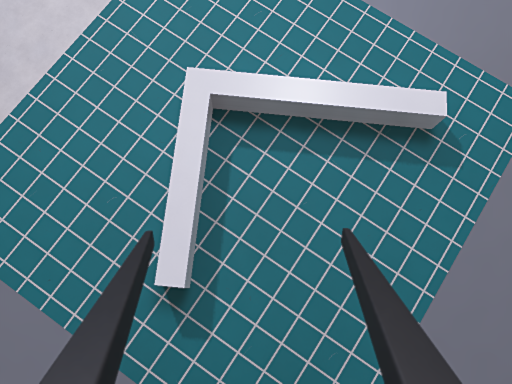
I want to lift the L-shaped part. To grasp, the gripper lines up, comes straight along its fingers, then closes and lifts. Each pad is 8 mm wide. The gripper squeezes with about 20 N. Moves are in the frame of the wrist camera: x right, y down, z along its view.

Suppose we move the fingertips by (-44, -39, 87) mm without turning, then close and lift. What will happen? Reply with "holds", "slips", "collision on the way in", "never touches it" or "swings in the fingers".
holds

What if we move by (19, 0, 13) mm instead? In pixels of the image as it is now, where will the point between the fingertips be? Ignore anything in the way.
(290, 233)

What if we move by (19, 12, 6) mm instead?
(294, 262)
